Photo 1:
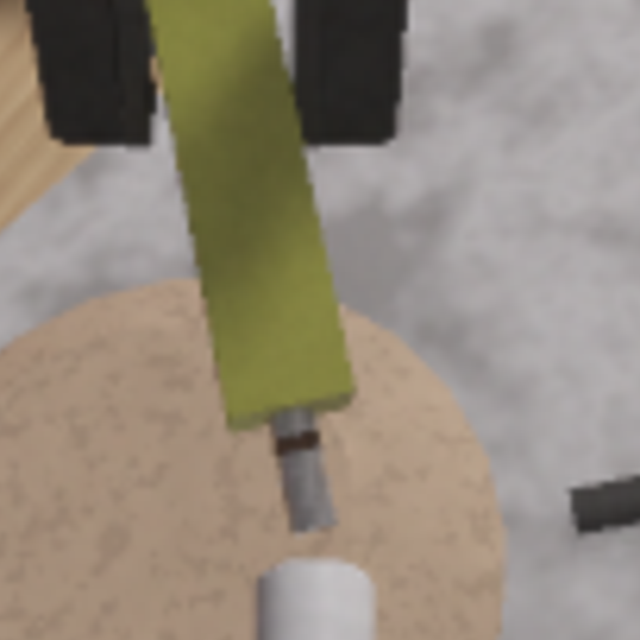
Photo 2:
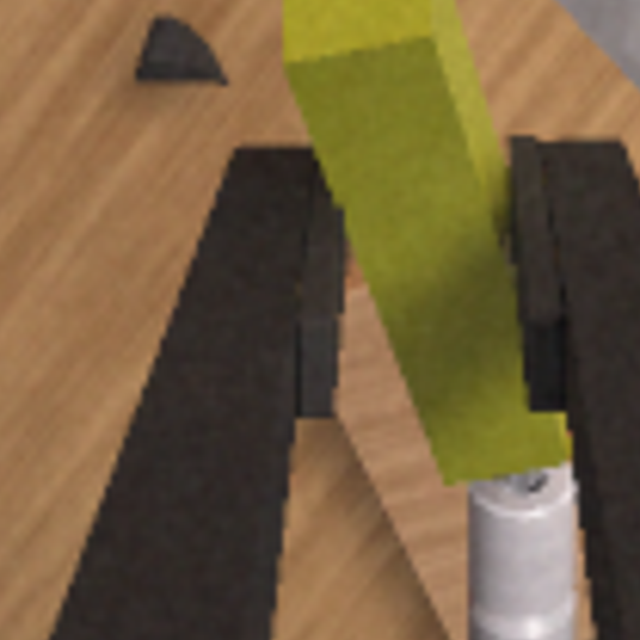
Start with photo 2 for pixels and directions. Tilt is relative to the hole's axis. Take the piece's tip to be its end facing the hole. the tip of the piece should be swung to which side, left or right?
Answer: left
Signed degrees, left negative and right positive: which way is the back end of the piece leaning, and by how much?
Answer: -11°
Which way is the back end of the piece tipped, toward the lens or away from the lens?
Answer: Toward the lens
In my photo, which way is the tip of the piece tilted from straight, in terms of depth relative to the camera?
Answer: Away from the camera
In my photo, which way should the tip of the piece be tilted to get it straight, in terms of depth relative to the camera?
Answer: Toward the camera
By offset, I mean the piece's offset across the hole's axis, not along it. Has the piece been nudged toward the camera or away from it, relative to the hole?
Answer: Toward it
